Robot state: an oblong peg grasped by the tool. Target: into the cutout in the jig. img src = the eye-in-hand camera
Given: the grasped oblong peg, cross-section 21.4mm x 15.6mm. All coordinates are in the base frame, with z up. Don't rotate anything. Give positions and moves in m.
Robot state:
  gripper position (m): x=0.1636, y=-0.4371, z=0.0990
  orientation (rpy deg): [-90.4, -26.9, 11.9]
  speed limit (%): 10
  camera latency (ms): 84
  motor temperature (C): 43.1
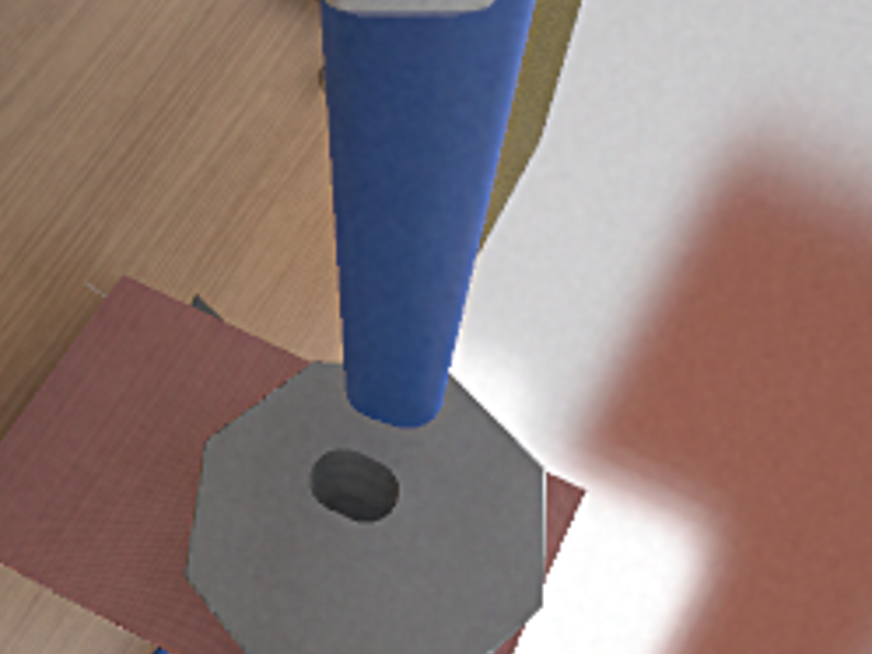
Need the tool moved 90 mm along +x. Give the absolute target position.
x=0.2536, y=-0.4371, z=0.0990

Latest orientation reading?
[-90.4, -26.9, 11.9]
